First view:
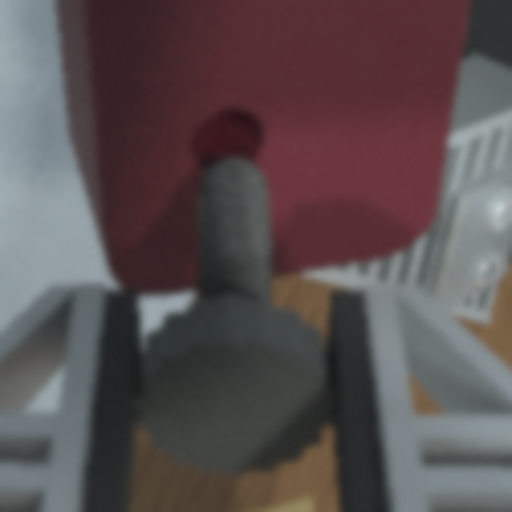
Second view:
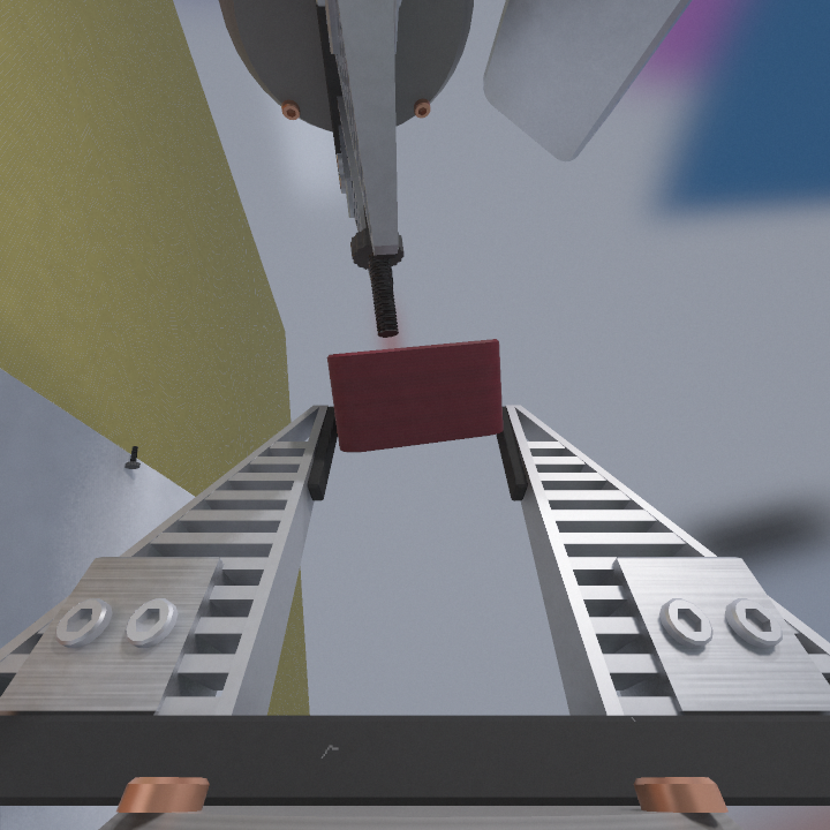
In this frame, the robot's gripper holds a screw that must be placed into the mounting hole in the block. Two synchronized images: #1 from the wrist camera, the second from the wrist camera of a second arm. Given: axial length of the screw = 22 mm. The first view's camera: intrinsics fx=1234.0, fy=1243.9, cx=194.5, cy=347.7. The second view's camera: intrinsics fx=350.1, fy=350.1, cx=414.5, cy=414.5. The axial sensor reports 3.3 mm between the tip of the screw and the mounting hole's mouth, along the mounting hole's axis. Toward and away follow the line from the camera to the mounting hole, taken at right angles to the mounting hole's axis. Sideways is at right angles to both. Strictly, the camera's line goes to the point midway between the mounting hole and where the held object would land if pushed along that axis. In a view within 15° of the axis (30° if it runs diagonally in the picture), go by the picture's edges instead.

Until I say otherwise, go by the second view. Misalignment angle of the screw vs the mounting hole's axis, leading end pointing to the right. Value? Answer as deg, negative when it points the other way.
1
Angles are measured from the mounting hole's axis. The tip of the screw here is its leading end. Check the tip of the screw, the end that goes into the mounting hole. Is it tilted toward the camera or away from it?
Toward the camera
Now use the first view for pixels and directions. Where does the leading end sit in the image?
[234, 186]
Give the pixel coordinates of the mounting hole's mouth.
[228, 142]
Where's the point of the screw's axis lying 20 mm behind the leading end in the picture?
[234, 388]
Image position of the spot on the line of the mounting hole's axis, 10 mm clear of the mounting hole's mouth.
[265, 225]
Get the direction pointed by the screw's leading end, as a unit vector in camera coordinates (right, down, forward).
[0.02, -0.70, 0.71]
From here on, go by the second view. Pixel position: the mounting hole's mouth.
[396, 348]
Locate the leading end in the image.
[388, 334]
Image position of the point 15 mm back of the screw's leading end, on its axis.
[380, 270]
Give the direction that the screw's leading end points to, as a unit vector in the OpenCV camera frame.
[0.13, 0.99, -0.07]
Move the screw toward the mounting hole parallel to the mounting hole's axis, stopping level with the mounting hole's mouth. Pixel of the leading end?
[389, 349]
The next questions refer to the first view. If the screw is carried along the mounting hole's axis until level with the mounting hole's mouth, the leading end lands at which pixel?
[223, 160]
